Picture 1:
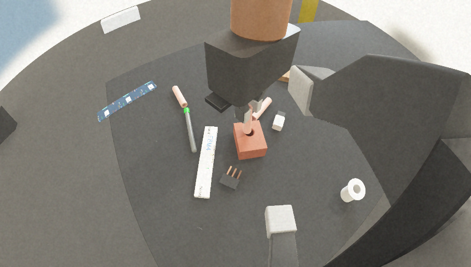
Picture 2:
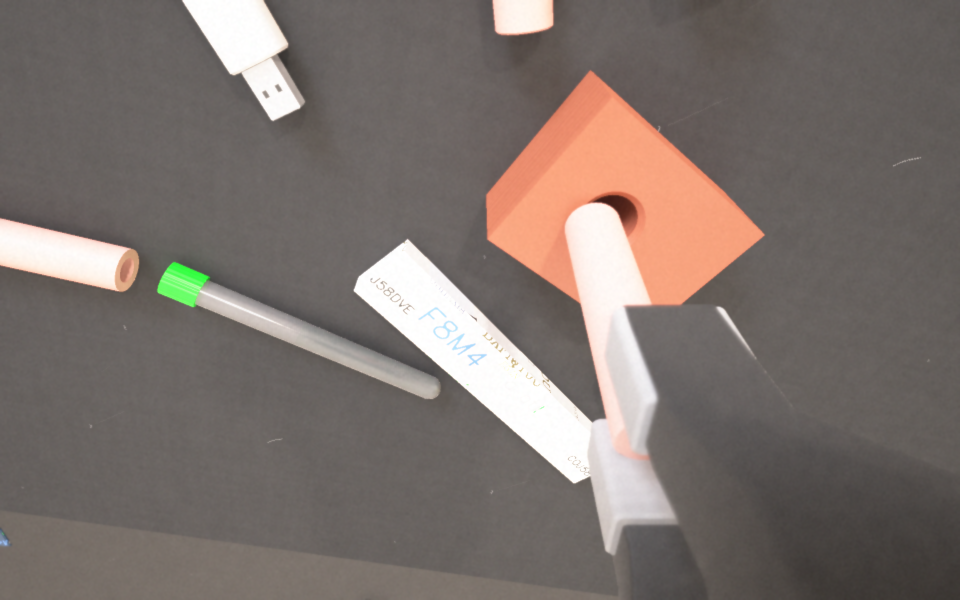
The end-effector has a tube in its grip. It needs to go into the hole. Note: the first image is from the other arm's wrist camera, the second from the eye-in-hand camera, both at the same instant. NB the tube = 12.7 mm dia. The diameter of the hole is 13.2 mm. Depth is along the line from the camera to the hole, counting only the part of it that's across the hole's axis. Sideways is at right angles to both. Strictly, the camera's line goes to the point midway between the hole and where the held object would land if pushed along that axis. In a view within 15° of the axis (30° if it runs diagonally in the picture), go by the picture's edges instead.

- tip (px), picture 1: [247, 130]
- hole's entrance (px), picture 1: [249, 132]
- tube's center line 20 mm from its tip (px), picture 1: [247, 123]
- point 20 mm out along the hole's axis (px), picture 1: [250, 124]
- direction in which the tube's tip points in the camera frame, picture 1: [0.04, 0.48, 0.88]
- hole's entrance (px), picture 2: [610, 223]
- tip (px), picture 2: [592, 227]
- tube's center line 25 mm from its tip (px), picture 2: [613, 297]
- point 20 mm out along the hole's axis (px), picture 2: [630, 268]
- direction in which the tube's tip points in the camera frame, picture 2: [-0.01, -0.66, 0.75]
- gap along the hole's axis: 1 mm
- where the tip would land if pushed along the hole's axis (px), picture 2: [591, 225]
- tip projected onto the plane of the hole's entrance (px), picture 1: [247, 130]
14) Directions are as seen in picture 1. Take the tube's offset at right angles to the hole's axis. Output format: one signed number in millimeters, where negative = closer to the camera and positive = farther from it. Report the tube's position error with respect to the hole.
2
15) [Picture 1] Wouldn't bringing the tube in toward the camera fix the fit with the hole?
Yes
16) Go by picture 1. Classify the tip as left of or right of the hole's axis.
left
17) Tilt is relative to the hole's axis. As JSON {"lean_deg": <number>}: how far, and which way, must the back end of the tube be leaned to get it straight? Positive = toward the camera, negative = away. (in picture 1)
{"lean_deg": -6}
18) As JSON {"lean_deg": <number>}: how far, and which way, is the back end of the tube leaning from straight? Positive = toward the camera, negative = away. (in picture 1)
{"lean_deg": 6}
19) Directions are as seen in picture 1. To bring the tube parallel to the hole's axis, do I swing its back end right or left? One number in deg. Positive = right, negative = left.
3
